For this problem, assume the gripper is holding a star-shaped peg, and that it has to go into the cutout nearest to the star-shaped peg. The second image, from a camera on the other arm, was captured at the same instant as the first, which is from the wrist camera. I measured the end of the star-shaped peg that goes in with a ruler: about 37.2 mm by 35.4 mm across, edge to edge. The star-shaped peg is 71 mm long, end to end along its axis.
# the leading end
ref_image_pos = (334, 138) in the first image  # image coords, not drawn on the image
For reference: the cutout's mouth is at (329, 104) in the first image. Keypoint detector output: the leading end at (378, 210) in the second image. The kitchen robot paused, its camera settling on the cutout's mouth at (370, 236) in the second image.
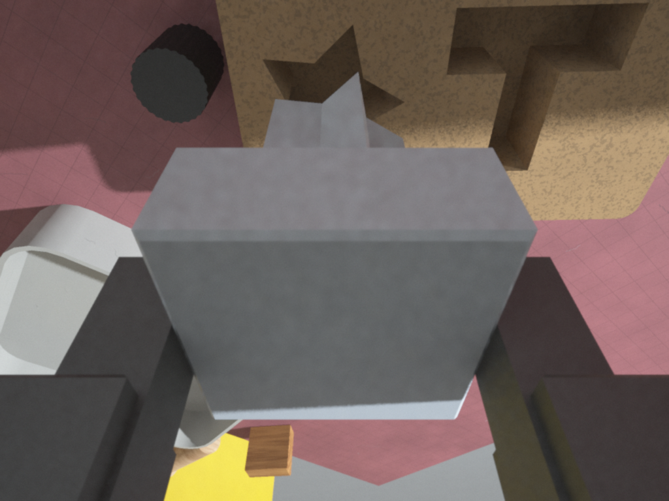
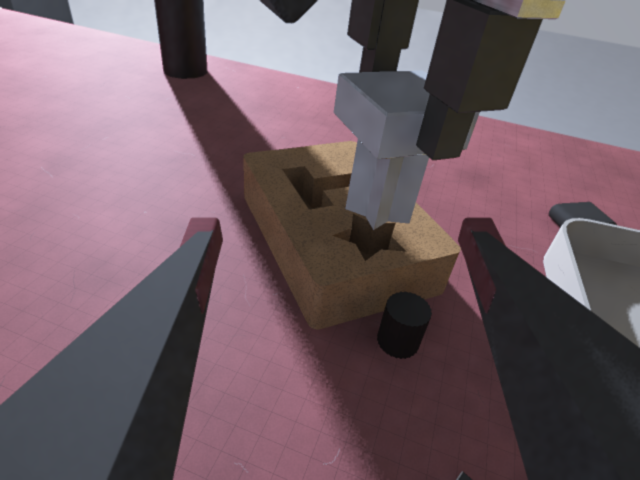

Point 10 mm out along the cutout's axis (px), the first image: (329, 118)
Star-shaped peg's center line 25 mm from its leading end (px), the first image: (334, 188)
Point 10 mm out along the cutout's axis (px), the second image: (373, 222)
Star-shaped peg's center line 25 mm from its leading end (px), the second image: (387, 173)
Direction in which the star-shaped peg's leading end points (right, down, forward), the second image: [-0.11, 0.77, 0.63]
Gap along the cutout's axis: 17 mm
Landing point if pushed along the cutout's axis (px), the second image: (373, 233)
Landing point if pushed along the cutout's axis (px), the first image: (334, 112)
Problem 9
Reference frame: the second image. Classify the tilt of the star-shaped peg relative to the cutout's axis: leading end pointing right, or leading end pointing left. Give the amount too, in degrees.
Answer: 1° left
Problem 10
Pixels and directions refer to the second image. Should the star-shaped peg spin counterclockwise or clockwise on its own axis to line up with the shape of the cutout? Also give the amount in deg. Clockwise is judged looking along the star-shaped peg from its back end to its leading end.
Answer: 1° counterclockwise
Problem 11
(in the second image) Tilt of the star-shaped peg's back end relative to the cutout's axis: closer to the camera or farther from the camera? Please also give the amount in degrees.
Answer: 0°
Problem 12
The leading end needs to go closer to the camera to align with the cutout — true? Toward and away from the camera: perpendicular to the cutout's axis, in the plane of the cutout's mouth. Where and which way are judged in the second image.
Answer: Yes
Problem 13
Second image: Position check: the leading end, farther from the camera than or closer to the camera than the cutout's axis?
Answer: Farther
